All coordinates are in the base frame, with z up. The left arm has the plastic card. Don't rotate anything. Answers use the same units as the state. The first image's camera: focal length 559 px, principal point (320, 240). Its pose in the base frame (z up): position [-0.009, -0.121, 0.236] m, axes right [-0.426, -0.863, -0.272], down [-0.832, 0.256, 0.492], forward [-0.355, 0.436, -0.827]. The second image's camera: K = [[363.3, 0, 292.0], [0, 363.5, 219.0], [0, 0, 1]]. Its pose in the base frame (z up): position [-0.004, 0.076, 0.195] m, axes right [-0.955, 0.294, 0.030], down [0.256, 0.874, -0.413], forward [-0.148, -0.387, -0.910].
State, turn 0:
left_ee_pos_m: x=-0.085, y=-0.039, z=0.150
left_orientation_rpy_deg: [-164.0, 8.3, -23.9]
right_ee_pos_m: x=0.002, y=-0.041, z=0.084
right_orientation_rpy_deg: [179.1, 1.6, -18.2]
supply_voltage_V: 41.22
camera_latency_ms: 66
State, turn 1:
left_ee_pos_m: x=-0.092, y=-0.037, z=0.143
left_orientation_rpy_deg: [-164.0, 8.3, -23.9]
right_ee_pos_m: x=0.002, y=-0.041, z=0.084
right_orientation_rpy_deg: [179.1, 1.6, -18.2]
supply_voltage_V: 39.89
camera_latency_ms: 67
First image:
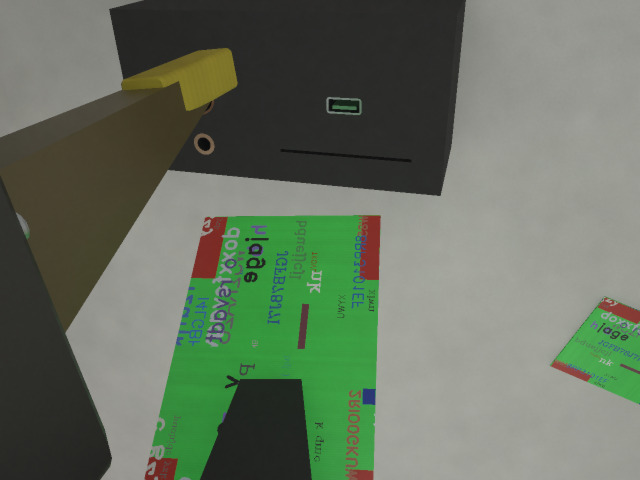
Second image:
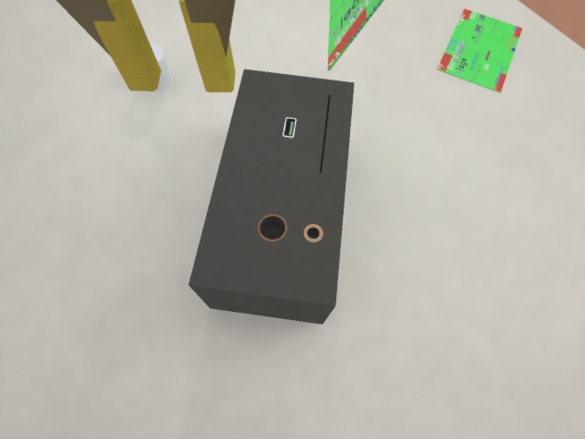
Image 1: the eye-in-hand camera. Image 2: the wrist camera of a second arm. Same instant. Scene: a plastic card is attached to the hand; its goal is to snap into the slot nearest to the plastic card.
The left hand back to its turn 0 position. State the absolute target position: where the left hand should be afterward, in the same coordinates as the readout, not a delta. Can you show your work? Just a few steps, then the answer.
Now at x=-0.092, y=-0.037, z=0.143
Move by x=0.007, y=-0.002, z=0.007
x: -0.092 + 0.007 = -0.085
y: -0.037 - 0.002 = -0.039
z: 0.143 + 0.007 = 0.150
Answer: x=-0.085, y=-0.039, z=0.150

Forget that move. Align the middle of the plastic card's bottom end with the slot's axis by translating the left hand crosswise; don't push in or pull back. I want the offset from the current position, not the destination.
x=-0.005, y=0.002, z=0.000
